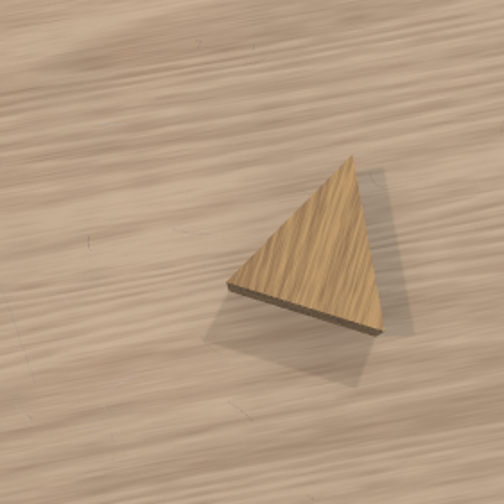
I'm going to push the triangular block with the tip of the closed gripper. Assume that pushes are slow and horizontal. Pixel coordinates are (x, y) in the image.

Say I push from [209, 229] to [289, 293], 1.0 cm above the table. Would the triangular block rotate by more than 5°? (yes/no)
yes
